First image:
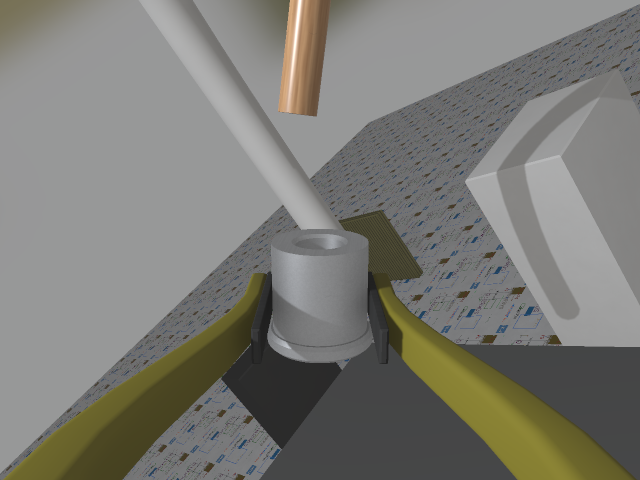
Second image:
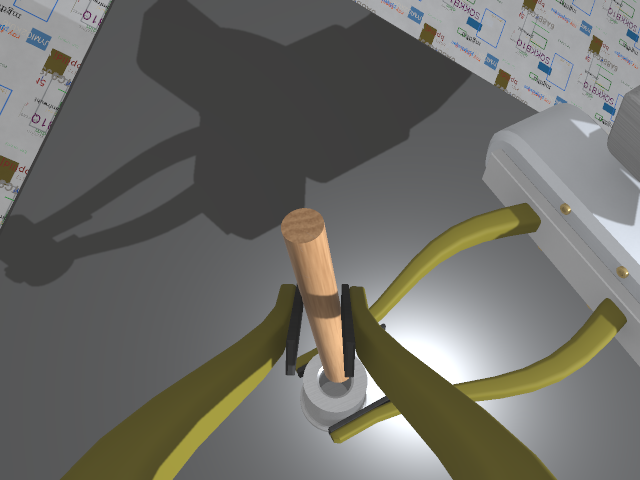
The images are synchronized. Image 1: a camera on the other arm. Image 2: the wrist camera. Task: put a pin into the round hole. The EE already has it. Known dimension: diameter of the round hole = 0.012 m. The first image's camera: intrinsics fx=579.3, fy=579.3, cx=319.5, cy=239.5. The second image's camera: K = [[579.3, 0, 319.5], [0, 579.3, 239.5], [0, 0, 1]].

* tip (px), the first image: (297, 114)
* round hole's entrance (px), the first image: (319, 241)
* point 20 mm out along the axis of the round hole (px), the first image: (319, 158)
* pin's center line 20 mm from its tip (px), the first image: (307, 24)
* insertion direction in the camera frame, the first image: [0.00, 0.96, 0.28]
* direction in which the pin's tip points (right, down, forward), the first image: [-0.12, 0.97, 0.19]
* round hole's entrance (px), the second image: (335, 379)
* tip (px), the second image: (338, 368)
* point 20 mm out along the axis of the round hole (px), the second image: (337, 361)
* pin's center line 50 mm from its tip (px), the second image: (318, 289)
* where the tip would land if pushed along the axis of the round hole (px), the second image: (335, 395)
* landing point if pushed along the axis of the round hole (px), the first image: (299, 238)
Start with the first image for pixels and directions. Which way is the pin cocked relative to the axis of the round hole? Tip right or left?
left
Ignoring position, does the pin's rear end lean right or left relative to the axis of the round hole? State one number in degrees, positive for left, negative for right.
-7.5
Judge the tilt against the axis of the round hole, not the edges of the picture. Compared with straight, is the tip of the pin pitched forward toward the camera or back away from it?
The tip is pitched forward toward the camera.
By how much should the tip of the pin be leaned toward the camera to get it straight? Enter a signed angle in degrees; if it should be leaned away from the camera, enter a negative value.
-4.7°
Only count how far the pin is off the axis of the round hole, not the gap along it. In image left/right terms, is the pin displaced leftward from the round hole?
Yes
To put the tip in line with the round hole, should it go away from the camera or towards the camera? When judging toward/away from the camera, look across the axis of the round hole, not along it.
towards
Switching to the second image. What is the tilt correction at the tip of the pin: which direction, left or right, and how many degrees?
Left, 8.2°
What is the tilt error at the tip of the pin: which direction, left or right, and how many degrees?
Right, 8.2°
